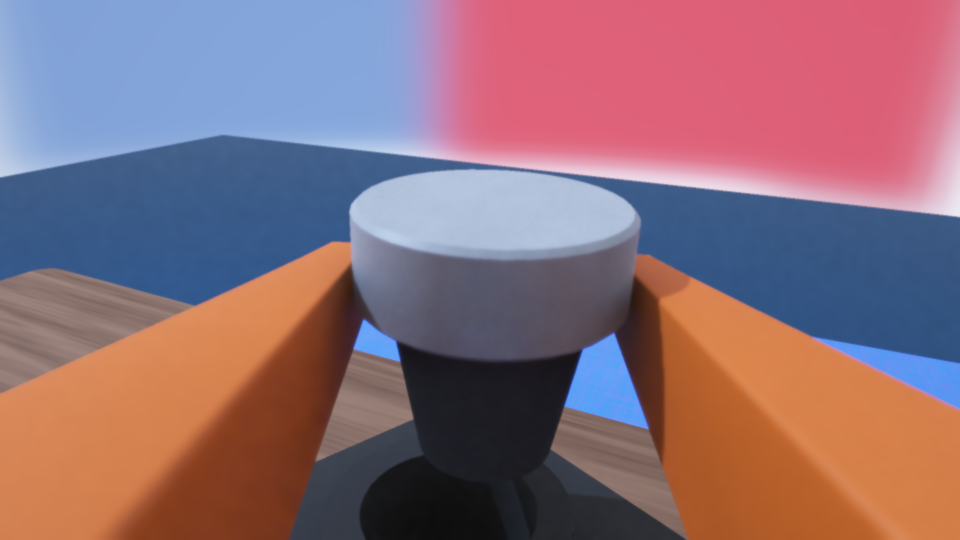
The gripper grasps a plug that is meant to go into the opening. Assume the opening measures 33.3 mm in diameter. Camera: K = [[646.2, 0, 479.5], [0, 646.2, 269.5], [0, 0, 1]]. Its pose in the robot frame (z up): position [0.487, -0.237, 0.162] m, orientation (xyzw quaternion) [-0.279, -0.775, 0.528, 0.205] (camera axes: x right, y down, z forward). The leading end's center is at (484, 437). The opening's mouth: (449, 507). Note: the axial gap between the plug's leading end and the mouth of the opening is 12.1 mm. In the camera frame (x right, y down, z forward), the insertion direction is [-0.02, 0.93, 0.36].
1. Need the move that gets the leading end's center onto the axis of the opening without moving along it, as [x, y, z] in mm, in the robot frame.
[8.1, -0.4, 0.0]
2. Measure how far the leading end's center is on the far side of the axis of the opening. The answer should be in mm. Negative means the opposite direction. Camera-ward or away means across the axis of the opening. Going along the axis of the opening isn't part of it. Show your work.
Leading end at (484, 437), opening at (449, 507)
Gap along the axis ≈ 12.1 mm
Pushed straight in, it lands at (483, 489)
Its miss has a component of 17.5 px to the far side
Scale that way ≈ 3.6 px/mm
Offset = 17.5 / 3.6 = 4.9 mm
Final answer: 4.9
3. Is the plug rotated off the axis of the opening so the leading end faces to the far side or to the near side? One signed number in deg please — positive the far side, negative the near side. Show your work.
If it were straight, the plug would be seen about 54° from end-on
It's seen about 53° from end-on
Its top leans 54 - 53 = 1° to the near side, so its leading end points to the far side
Final answer: 1
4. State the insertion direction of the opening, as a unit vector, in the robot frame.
[0.00, 0.00, -1.00]
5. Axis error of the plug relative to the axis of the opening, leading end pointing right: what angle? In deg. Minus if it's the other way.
-1
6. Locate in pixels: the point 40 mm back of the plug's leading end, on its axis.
(493, 236)
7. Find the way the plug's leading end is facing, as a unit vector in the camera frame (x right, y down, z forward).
[-0.03, 0.93, 0.38]
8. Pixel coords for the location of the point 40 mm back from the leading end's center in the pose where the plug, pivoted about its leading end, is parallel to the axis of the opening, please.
(491, 235)
